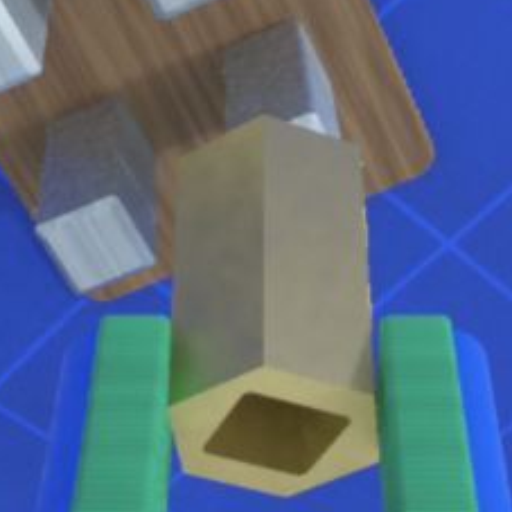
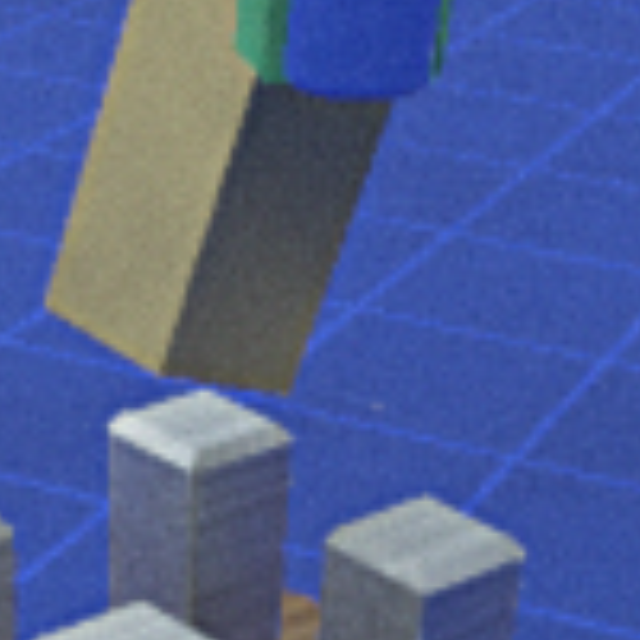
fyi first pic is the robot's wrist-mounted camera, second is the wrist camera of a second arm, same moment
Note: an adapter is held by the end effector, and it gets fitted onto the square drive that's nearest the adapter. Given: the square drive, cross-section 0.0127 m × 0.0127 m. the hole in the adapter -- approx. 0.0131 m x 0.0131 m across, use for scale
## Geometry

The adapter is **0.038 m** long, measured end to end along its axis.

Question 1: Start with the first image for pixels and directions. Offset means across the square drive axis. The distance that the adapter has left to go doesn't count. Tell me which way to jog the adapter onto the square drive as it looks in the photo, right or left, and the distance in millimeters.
Right, 2 millimeters
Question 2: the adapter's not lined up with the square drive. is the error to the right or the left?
to the left
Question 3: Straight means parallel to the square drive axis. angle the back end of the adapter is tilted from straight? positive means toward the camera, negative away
-15°
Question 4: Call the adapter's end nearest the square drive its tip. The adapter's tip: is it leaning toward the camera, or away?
toward
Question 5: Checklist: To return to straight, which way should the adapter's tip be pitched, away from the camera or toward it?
The tip should be pitched 15° away from the camera.
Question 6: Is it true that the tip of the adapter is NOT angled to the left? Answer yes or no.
yes
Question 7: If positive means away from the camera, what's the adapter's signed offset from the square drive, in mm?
-4 mm
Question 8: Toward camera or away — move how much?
4 mm away from the camera.
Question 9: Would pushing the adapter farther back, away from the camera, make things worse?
No
